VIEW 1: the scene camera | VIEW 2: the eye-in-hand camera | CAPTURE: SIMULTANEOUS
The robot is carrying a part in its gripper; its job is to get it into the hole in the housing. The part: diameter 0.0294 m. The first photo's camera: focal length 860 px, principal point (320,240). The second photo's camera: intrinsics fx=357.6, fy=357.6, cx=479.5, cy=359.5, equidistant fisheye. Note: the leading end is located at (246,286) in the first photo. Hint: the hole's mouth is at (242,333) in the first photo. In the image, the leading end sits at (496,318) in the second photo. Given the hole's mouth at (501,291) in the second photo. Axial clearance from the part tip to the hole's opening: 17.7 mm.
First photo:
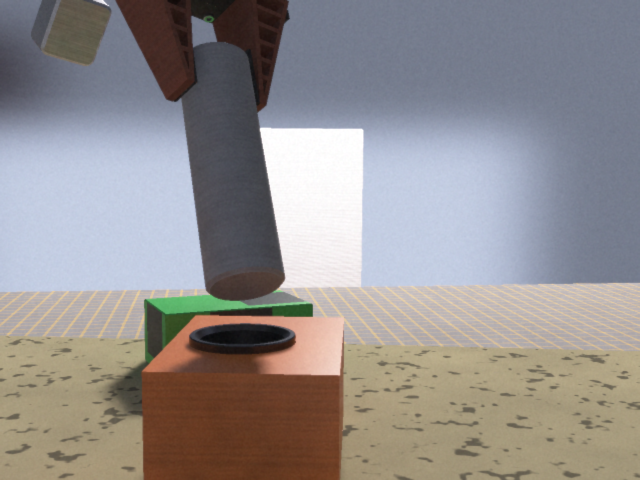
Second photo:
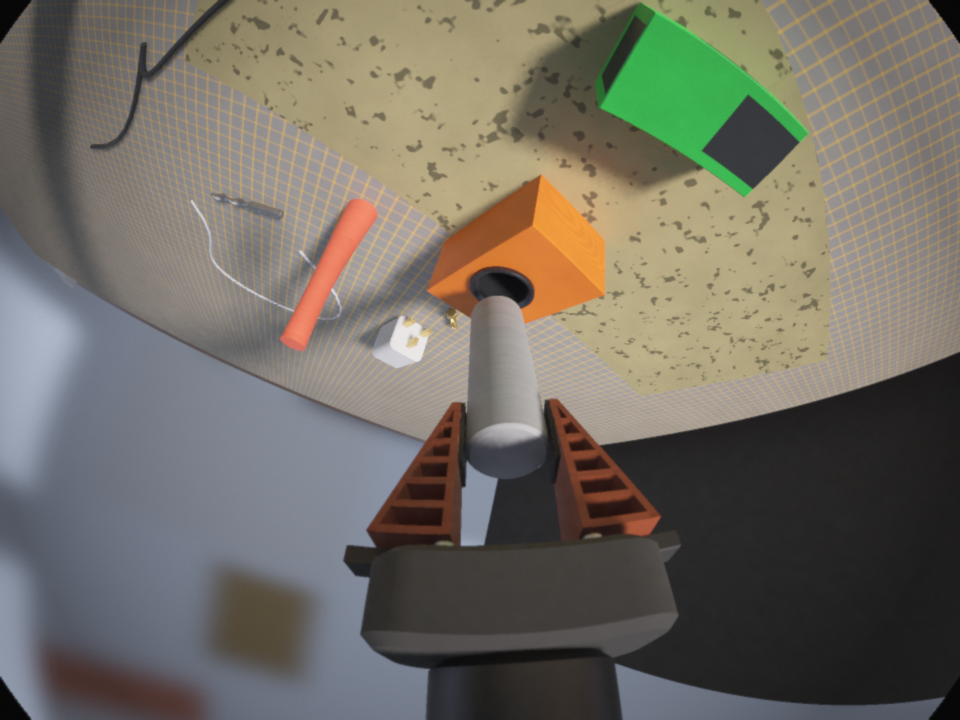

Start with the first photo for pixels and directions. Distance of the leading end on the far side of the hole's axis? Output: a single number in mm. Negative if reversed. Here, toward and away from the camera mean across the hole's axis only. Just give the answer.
-1.2
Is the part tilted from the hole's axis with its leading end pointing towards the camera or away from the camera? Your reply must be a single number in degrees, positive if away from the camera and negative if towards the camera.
-31
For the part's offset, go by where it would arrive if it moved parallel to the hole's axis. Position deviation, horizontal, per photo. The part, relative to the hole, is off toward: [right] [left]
Right
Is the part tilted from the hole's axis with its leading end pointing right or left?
Right
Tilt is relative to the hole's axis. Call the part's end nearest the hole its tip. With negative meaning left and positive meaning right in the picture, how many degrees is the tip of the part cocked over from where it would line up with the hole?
8°
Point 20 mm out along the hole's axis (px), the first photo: (242,280)
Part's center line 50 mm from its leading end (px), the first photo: (228,168)
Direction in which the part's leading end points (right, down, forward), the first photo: [0.17, 0.90, -0.41]
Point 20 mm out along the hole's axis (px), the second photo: (495,319)
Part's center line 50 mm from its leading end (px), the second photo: (501,369)
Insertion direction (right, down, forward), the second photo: [0.20, -0.88, 0.42]
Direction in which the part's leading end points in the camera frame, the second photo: [0.00, -0.56, 0.83]
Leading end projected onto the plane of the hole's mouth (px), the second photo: (502,293)
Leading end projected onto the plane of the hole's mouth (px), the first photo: (246,334)
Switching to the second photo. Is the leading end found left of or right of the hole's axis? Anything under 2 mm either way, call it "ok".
ok
